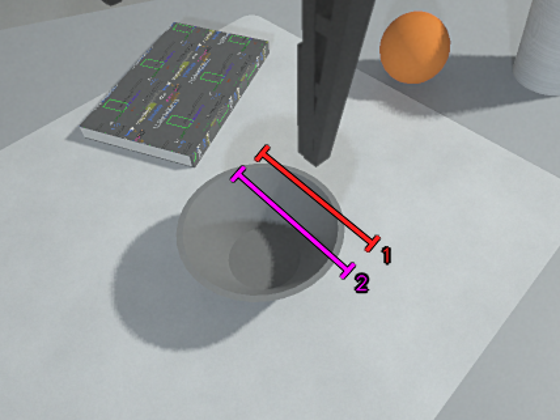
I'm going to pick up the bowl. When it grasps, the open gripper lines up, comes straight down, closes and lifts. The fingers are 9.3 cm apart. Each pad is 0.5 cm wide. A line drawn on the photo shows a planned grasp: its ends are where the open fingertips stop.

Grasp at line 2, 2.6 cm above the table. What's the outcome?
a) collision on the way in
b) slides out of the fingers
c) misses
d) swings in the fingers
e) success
e
